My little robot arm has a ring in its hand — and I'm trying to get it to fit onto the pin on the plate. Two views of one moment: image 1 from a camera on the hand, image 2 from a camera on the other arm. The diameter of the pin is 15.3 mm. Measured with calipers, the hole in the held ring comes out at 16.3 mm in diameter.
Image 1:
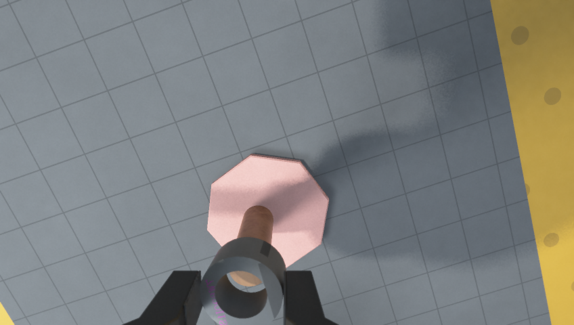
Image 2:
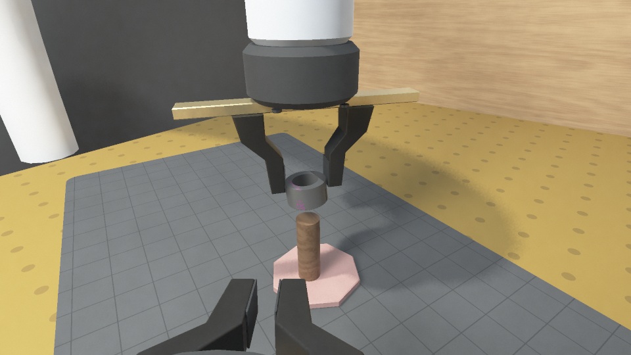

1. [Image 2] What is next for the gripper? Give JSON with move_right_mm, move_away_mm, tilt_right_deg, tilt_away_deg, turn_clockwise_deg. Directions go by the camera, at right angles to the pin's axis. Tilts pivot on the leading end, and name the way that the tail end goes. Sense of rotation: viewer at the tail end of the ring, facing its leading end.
{"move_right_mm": -0.3, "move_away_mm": -5.4, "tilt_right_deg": 5, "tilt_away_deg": 0, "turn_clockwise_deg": 0}
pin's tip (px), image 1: [249, 268]
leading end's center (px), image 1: [249, 271]
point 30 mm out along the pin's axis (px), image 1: [238, 322]
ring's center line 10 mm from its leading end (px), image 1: [243, 287]
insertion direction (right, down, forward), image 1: [-0.02, -0.24, 0.97]
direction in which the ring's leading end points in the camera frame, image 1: [0.07, -0.22, 0.97]
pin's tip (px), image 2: [307, 218]
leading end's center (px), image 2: [307, 199]
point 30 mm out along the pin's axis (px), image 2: [306, 176]
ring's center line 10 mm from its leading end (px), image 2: [305, 185]
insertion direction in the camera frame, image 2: [0.01, 0.89, 0.45]
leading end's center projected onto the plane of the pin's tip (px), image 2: [308, 213]
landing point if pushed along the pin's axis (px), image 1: [252, 255]
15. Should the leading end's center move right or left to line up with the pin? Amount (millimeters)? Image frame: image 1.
0 mm
